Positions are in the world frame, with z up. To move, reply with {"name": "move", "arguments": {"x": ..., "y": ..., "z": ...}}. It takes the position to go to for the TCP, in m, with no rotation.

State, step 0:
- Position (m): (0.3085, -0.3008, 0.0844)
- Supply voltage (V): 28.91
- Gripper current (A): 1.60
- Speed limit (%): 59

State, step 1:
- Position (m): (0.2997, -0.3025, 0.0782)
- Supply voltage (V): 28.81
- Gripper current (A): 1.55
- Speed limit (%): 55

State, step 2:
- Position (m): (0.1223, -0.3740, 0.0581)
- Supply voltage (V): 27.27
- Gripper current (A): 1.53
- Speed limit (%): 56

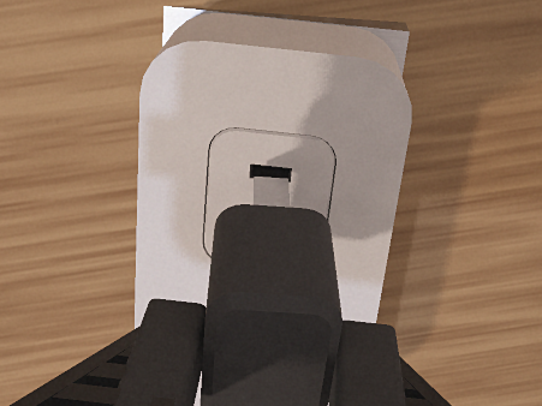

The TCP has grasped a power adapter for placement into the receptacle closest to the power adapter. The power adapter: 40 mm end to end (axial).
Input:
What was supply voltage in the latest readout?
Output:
27.27 V
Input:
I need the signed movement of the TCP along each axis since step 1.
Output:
(-0.1774, -0.0715, -0.0201)
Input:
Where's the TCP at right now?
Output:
(0.1223, -0.3740, 0.0581)
